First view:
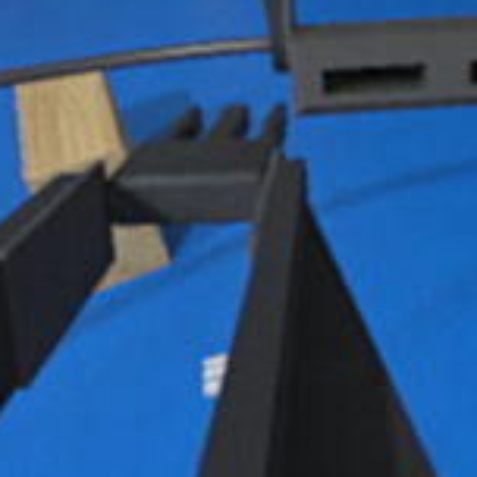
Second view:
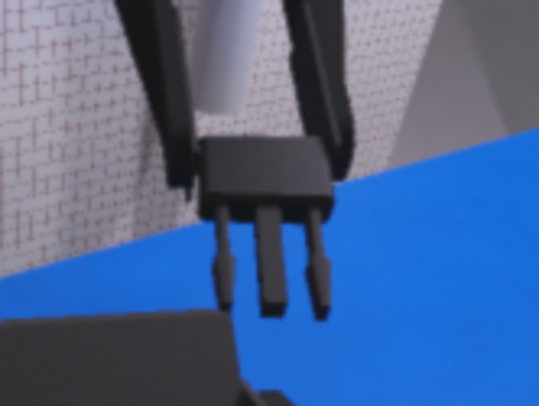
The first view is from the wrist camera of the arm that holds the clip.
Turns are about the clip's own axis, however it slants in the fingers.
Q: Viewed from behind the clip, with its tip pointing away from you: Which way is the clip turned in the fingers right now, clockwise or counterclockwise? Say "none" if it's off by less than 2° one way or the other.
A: none
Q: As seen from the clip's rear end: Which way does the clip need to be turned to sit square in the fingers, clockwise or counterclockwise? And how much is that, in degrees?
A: 0°
